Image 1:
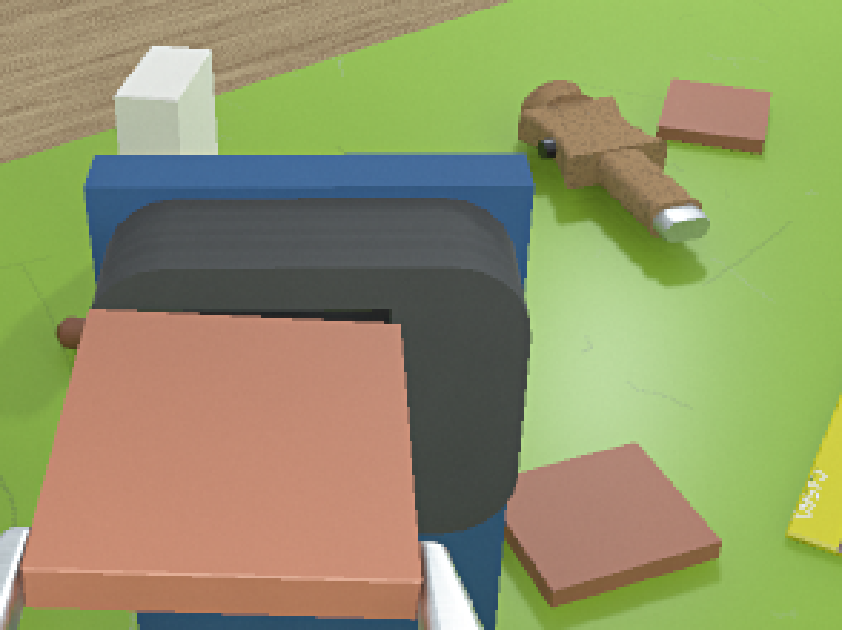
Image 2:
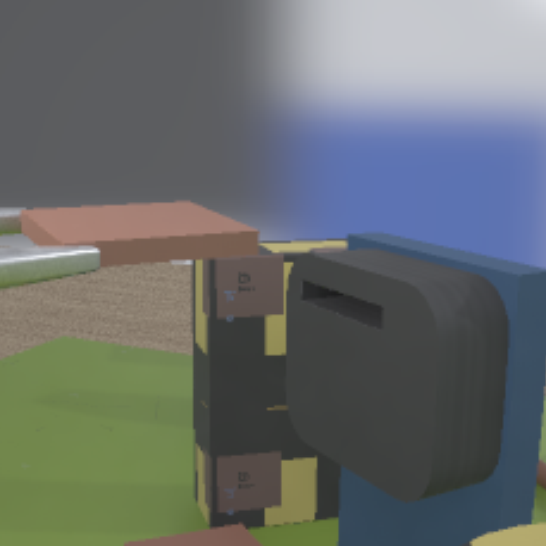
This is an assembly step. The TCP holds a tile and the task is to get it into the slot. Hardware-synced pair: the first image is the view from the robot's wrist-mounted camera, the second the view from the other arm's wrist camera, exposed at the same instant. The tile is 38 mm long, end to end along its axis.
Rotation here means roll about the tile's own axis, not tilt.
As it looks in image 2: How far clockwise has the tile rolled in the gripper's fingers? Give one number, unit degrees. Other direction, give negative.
0
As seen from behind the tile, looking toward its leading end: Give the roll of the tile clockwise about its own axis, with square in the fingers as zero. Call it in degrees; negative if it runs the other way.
0
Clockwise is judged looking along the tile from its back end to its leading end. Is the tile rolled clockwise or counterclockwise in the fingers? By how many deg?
0 degrees
